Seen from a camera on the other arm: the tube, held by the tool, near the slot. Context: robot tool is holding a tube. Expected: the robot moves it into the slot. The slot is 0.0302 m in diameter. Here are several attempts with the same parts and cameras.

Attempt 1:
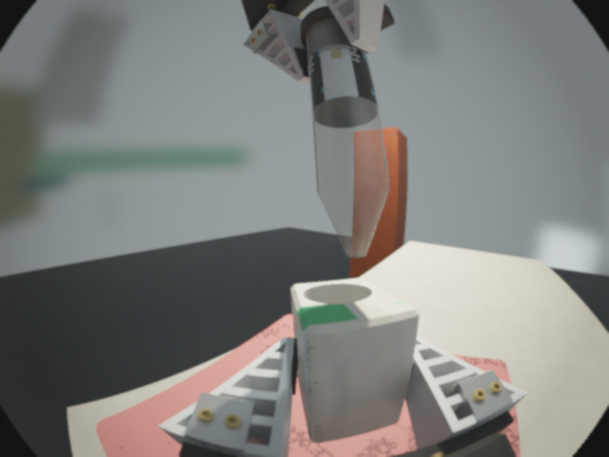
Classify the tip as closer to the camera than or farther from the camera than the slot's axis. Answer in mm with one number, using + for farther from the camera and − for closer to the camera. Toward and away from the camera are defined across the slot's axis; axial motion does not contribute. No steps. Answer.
-5.5
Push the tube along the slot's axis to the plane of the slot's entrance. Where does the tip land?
(356,295)

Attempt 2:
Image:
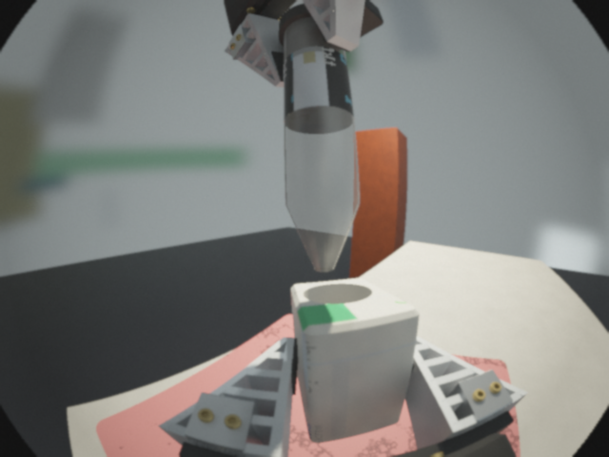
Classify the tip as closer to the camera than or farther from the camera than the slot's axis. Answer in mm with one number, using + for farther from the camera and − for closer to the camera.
-6.0
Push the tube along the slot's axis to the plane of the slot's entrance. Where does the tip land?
(325,296)

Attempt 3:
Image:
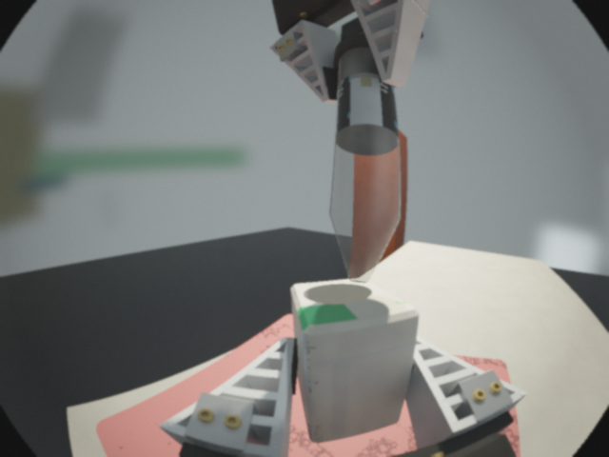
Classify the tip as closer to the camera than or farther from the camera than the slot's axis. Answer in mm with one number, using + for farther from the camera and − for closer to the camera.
-6.8
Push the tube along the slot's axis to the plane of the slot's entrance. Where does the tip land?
(358,296)

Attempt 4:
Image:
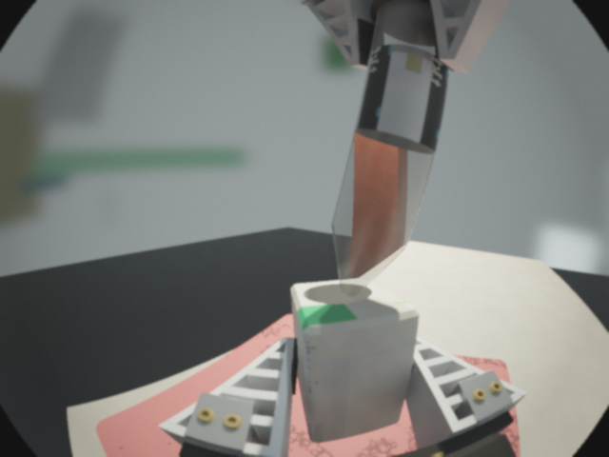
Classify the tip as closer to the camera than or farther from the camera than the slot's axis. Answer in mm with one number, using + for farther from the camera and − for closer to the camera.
-4.1
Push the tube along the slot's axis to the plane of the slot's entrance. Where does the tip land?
(349,294)

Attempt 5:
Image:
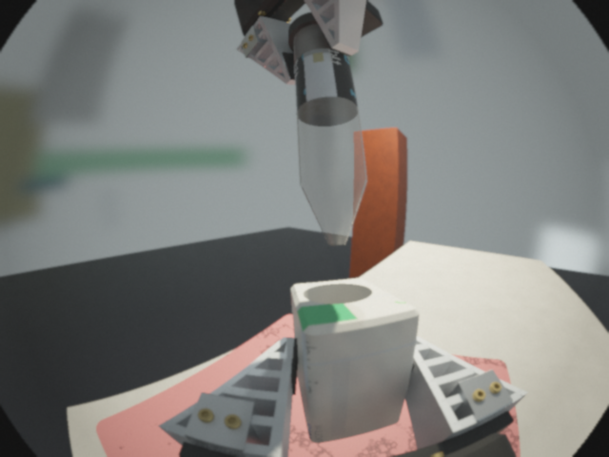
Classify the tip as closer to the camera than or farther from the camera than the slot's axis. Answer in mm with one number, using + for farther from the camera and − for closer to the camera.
0.3
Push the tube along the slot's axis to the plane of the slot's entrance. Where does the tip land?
(338,291)

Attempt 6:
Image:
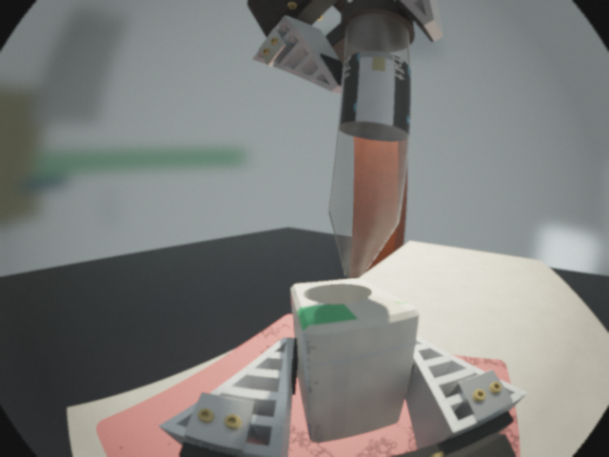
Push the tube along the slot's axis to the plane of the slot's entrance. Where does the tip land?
(353,291)

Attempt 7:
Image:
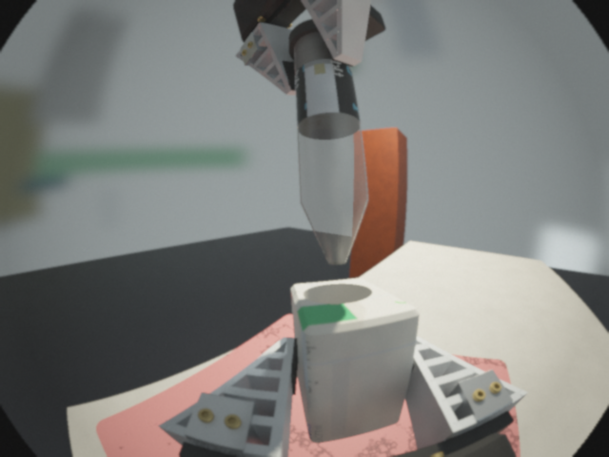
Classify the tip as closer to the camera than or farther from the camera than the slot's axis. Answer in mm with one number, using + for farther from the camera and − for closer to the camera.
0.0
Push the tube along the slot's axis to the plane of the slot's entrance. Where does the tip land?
(337,292)

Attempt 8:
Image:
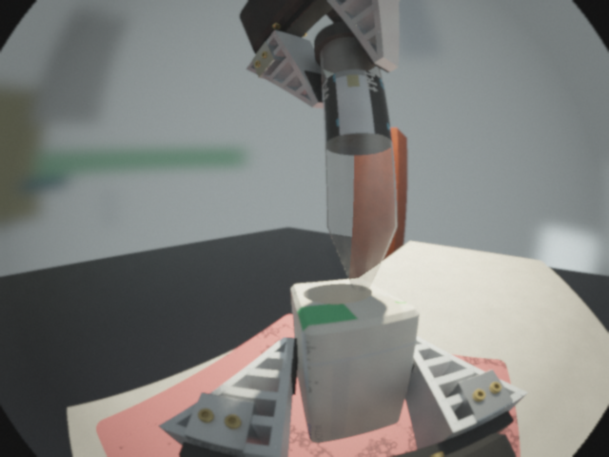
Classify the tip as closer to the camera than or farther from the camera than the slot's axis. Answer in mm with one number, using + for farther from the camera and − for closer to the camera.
-1.4
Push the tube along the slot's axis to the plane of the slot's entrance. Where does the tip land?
(360,292)
